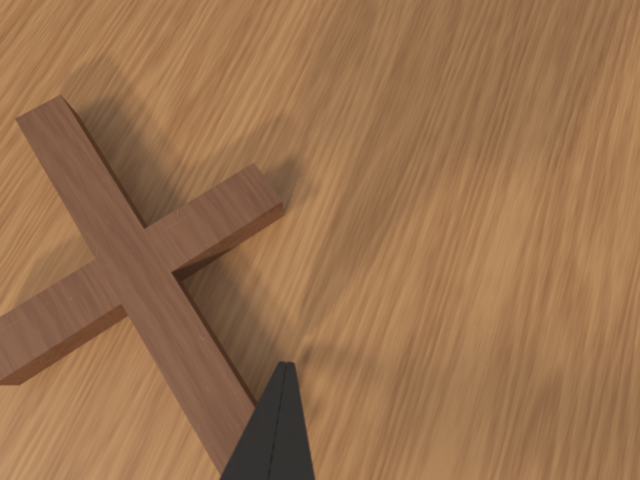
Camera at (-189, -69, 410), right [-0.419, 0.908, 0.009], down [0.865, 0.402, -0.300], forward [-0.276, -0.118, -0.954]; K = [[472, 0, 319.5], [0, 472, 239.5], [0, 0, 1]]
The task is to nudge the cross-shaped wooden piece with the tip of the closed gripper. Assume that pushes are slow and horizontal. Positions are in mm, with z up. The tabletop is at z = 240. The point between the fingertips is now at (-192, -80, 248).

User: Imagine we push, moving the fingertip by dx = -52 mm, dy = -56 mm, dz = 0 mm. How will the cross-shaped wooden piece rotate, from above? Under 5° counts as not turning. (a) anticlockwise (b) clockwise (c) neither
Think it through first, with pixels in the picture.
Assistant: The push goes from (286, 367) to (212, 173).
In the picture, it goes mostly up.
The center of mass is at (140, 270).
The push's line passes right of the center of mass.
Pushing up, right of the center of mass, turns it counterclockwise.
Answer: a
